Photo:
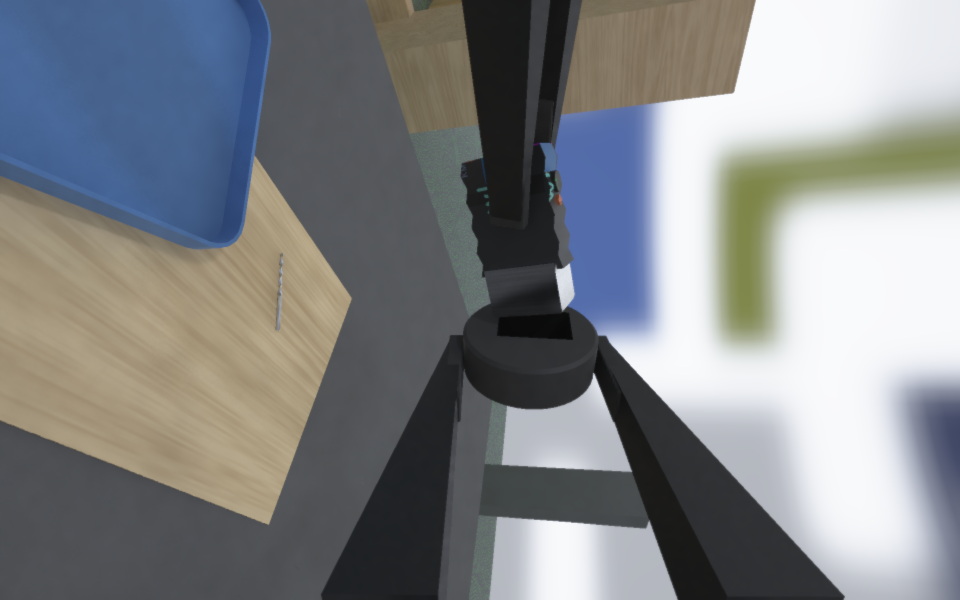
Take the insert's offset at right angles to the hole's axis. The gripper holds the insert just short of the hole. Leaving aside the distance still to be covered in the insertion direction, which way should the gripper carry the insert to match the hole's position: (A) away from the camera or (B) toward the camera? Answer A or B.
B
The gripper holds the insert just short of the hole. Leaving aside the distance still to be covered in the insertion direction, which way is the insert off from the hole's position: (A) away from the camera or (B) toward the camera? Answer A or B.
A
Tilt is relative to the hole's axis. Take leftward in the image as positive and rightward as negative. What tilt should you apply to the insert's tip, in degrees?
14°
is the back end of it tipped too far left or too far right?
left
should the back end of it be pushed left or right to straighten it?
right
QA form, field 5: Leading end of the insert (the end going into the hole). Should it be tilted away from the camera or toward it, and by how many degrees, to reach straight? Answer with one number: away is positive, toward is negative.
14°
